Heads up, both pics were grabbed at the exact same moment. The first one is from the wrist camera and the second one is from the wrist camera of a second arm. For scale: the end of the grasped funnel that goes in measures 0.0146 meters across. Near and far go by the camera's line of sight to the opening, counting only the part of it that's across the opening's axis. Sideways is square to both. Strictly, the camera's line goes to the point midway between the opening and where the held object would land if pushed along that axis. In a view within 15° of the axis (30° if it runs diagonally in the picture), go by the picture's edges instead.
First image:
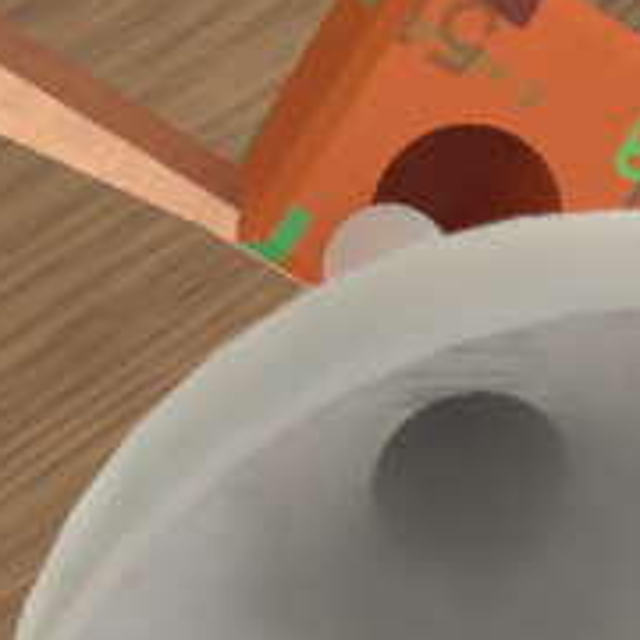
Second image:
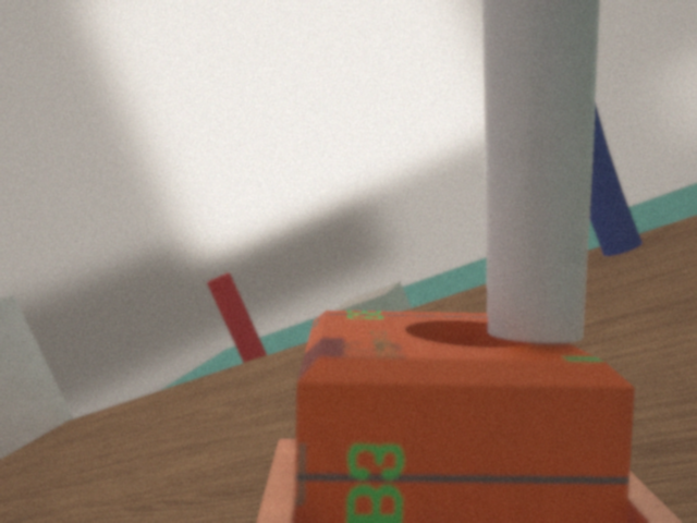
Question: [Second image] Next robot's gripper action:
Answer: Move the grasped funnel 8.4 mm to the left and 1.5 mm away from the viewer. Then slide it straight in.
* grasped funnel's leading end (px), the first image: [387, 265]
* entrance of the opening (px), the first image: [466, 218]
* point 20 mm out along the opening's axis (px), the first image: [497, 281]
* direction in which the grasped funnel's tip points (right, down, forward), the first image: [-0.08, -0.18, 0.98]
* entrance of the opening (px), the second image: [469, 332]
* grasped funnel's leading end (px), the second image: [534, 333]
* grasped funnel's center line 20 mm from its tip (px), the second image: [536, 180]
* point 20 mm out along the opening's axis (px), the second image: [474, 187]
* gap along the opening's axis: 0.8 mm
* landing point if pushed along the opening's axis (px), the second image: [533, 339]
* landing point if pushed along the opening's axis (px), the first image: [386, 263]
